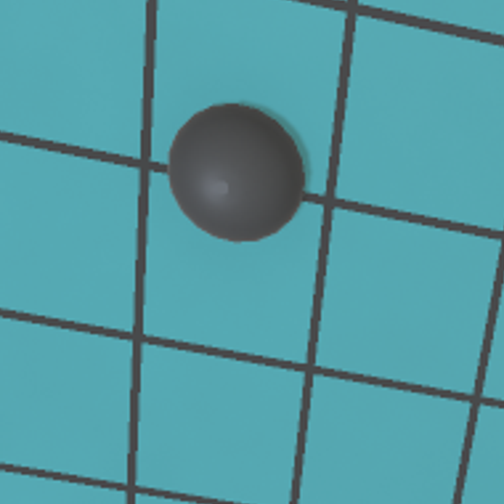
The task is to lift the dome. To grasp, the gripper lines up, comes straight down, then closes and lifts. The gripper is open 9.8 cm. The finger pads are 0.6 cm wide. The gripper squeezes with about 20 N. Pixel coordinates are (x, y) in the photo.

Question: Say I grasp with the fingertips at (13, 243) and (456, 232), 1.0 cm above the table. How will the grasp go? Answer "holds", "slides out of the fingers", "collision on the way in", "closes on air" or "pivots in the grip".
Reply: slides out of the fingers
